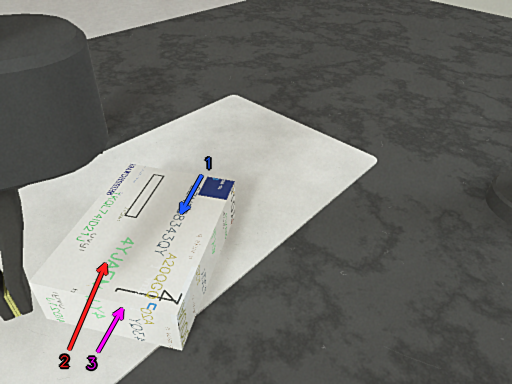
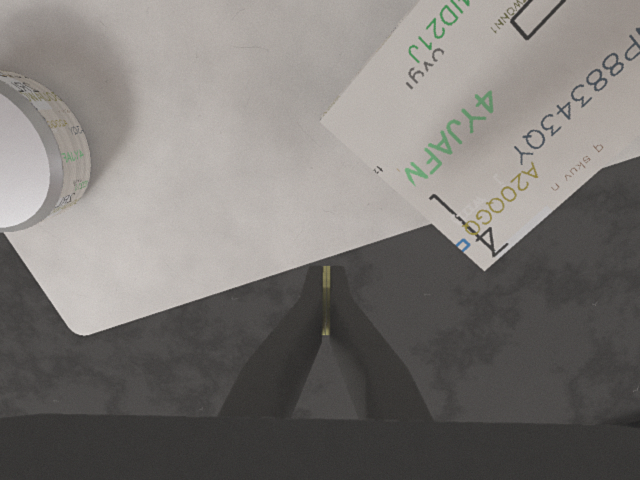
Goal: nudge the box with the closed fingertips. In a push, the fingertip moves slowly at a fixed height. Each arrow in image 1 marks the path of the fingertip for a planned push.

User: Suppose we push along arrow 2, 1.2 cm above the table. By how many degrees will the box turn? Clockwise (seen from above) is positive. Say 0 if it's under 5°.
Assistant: 20
